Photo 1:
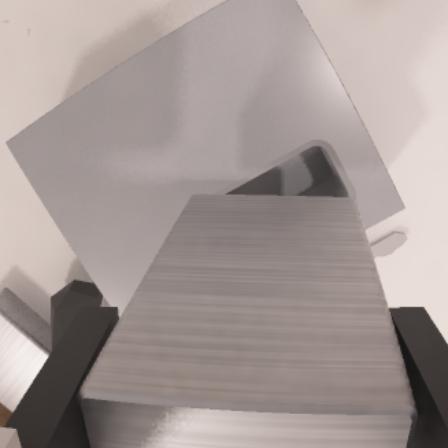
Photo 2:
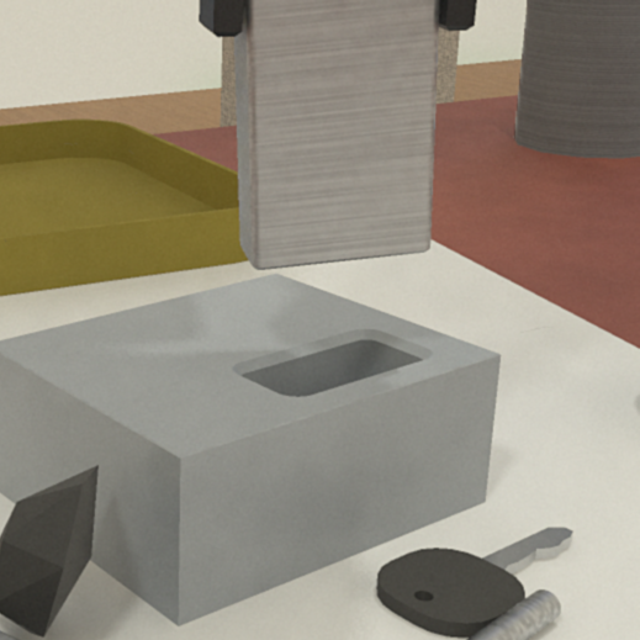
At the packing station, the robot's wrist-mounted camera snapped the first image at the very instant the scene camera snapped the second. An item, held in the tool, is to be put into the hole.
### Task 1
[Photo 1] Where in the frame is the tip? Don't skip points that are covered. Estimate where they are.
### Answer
(272, 227)
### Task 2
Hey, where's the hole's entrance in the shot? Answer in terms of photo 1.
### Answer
(273, 207)
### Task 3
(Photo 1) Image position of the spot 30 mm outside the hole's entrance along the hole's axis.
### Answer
(277, 240)
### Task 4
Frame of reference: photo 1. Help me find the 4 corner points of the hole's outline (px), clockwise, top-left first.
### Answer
(192, 213), (322, 142), (353, 201), (226, 269)
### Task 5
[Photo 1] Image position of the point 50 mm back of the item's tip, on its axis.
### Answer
(257, 344)
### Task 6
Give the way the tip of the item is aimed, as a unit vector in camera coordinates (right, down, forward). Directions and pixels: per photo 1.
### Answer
[0.10, -0.37, 0.92]
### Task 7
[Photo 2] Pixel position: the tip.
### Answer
(333, 249)
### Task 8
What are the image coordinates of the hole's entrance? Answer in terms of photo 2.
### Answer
(333, 360)
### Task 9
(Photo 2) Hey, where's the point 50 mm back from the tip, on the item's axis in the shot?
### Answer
(334, 24)
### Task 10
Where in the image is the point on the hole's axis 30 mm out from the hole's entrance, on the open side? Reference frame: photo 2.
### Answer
(340, 234)
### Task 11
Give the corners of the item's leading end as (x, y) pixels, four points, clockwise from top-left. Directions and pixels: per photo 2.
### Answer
(243, 246), (406, 228), (427, 252), (256, 270)
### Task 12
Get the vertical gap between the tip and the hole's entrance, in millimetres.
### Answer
26.2 mm
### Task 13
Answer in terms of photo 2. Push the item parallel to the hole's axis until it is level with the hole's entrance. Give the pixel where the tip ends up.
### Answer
(327, 357)
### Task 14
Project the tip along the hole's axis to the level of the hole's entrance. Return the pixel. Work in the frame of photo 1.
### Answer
(269, 201)
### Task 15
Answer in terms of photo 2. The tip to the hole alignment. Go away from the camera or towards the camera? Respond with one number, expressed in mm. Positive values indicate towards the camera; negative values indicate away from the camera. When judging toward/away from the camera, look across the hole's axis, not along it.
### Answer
1.5
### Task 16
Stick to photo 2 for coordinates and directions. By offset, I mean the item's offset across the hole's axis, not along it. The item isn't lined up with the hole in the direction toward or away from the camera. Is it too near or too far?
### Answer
Too far
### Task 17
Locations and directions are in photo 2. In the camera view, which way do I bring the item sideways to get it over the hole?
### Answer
To the right
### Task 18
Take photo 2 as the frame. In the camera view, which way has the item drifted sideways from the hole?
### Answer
To the left
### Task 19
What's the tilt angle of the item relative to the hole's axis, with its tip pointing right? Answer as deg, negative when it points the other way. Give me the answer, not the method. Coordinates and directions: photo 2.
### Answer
3
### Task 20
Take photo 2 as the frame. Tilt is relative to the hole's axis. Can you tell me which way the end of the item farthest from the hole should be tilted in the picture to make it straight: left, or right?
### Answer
Right
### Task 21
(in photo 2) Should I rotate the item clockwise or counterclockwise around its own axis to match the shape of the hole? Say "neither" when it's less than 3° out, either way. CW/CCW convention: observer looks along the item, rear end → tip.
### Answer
counterclockwise
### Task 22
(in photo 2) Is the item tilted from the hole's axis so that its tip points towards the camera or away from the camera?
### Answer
away
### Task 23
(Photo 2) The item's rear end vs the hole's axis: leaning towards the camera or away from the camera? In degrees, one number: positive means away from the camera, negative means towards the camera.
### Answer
-5
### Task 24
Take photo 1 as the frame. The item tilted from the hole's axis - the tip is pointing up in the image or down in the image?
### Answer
up
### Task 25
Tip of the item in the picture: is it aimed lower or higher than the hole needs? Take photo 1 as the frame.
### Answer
higher
